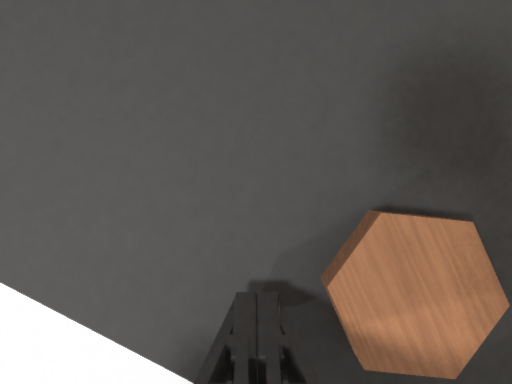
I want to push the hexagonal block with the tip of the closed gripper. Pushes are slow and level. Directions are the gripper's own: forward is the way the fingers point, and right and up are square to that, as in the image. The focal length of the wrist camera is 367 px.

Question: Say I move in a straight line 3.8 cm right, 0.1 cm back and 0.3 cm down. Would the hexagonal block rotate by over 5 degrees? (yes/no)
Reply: yes

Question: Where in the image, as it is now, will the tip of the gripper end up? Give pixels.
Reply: (371, 316)

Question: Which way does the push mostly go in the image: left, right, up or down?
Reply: right

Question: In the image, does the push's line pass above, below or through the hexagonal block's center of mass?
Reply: Below it
